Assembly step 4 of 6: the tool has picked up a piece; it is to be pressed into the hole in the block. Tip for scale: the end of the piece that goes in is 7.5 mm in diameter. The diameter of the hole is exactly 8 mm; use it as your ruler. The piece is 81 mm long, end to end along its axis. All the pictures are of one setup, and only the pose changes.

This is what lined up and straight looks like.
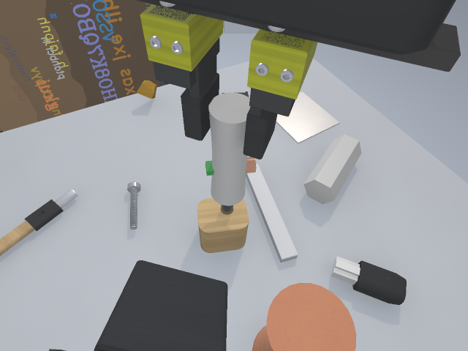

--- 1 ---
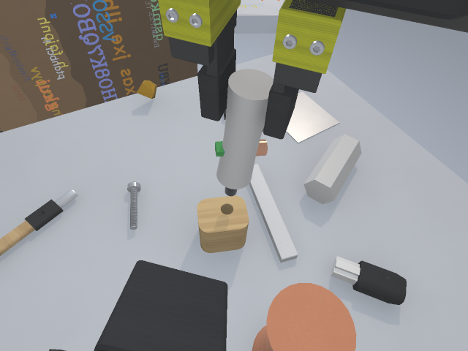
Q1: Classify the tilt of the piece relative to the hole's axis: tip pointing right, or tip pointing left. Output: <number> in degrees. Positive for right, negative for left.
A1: -5
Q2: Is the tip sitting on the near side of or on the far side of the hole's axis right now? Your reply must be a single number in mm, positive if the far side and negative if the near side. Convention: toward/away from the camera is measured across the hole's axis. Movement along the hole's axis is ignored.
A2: 4.8
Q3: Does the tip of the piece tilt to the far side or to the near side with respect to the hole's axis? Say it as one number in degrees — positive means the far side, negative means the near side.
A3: 1
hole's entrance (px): (227, 209)

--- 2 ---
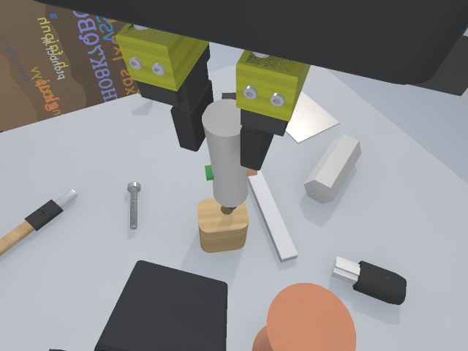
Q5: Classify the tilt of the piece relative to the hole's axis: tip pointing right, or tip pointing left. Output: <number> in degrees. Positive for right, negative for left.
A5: 3
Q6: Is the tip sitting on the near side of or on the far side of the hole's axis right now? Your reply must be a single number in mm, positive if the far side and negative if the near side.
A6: -0.5
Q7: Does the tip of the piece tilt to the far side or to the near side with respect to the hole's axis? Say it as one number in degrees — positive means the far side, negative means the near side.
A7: 6
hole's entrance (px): (227, 209)

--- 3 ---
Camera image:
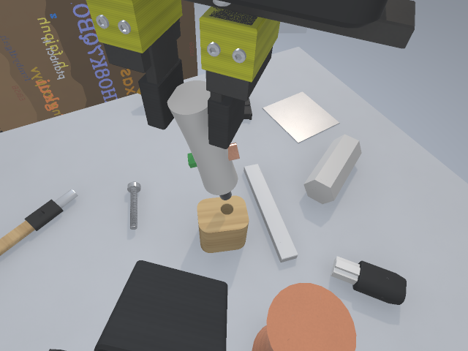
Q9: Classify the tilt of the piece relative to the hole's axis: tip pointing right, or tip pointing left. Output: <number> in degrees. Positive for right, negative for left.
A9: 11
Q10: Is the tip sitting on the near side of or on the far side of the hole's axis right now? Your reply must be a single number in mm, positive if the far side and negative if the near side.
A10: 3.6
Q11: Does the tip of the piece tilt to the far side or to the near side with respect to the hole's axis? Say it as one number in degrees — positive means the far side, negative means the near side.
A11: 4
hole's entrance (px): (227, 209)

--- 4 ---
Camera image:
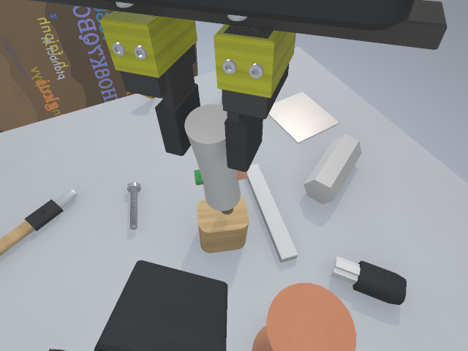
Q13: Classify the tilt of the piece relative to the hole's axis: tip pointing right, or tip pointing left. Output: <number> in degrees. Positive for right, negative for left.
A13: 5
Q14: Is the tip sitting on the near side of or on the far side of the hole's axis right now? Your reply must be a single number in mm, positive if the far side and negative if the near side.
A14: -2.8
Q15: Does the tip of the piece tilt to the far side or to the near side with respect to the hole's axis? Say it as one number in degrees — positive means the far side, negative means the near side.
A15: 8
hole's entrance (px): (227, 209)

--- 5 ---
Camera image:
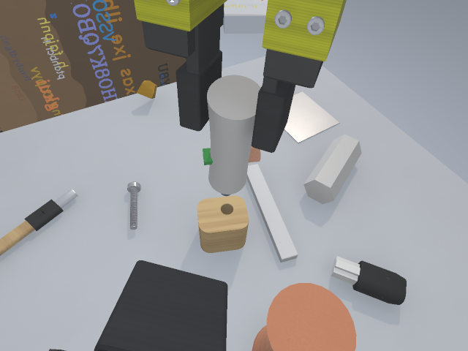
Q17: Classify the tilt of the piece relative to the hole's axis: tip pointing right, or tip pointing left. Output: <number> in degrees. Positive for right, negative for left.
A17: -1
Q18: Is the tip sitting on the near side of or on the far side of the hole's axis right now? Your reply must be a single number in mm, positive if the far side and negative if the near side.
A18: -1.5
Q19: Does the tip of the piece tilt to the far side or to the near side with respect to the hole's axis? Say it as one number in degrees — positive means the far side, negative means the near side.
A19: 11
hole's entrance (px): (227, 209)

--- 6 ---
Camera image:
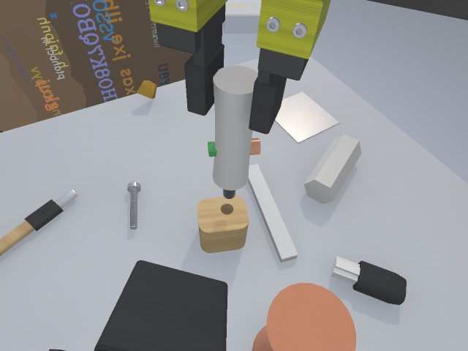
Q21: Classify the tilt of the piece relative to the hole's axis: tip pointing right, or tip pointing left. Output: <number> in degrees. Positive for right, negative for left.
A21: -1
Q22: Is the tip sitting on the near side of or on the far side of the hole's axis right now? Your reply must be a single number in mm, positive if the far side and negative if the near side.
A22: 2.1
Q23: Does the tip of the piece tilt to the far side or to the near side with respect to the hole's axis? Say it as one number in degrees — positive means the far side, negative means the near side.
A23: -2
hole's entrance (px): (227, 209)

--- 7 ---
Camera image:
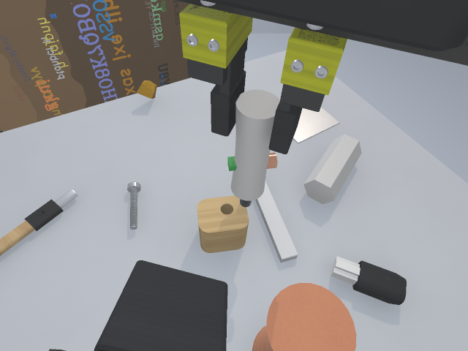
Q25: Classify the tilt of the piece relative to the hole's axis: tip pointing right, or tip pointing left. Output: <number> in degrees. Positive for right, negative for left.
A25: 0
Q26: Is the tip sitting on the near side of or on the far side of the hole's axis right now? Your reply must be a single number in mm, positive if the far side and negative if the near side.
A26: 5.4
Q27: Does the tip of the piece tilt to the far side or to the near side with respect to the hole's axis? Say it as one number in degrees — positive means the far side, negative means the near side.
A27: 0
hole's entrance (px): (227, 209)
